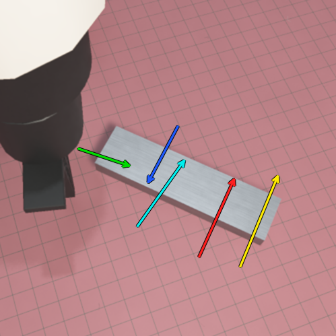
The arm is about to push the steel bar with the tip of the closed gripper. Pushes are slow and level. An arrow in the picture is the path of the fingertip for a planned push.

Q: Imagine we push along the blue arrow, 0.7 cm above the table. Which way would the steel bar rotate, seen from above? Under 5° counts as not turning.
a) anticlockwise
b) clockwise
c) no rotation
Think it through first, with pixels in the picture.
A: The push goes from [177, 126] to [148, 182].
In the picture, it goes mostly down.
The center of mass is at [186, 184].
The push's line passes left of the center of mass.
Pushing down, left of the center of mass, turns it counterclockwise.
Answer: a
